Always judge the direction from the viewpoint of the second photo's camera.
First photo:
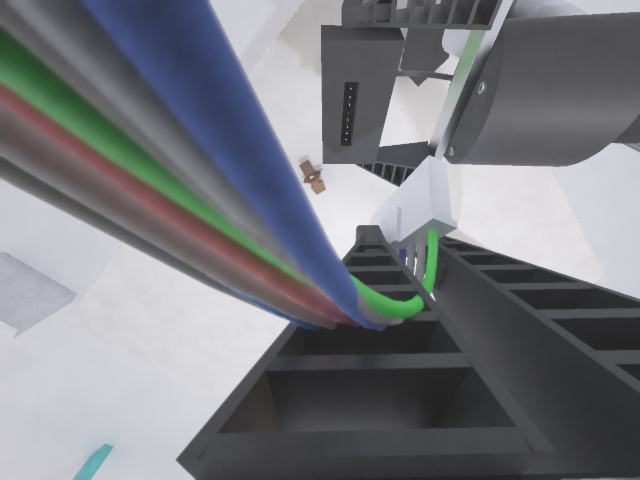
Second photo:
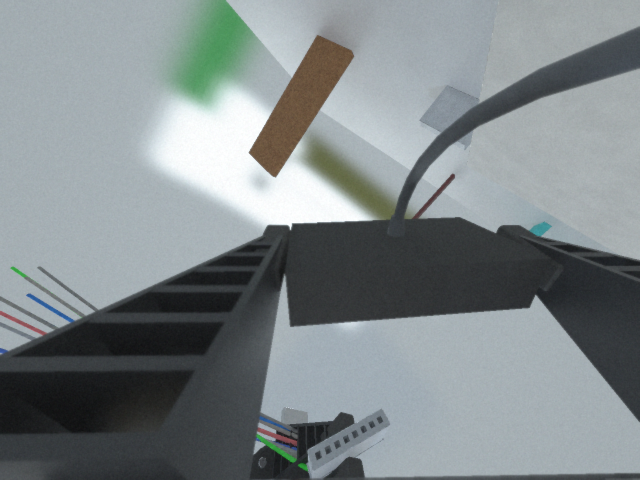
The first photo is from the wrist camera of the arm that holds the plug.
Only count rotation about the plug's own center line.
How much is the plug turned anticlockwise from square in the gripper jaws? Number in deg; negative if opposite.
+18.1
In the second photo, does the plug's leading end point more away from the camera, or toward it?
Toward
